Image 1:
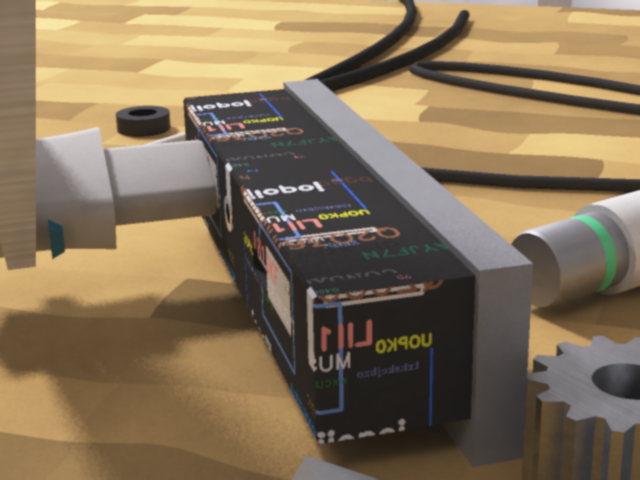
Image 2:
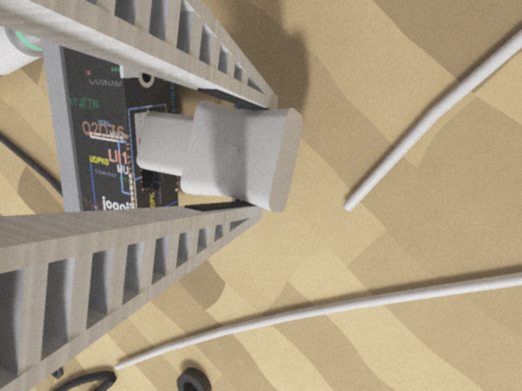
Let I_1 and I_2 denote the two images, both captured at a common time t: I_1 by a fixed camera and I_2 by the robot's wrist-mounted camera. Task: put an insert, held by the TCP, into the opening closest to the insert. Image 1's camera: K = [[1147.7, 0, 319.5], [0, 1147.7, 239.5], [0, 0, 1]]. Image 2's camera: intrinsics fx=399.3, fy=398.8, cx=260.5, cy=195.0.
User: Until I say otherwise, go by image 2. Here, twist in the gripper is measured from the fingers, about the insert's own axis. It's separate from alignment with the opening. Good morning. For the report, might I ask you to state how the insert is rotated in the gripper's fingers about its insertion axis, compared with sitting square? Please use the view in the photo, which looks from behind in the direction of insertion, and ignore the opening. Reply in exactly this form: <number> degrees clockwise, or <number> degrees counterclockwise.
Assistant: 8 degrees clockwise
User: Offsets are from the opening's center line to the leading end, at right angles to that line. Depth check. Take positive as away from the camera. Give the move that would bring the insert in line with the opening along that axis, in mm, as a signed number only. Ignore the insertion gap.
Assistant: +3.8
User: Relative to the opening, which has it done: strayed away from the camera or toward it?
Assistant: toward
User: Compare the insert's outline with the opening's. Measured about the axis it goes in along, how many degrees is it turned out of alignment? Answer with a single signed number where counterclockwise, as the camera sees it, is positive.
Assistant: -23 degrees
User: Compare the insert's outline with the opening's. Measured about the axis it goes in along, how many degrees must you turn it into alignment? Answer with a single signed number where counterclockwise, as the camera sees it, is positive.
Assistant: +23 degrees
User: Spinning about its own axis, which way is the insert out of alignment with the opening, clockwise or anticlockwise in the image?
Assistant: It's out clockwise.
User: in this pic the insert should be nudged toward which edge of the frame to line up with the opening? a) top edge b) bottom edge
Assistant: b
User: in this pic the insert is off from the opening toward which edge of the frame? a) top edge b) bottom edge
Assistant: a
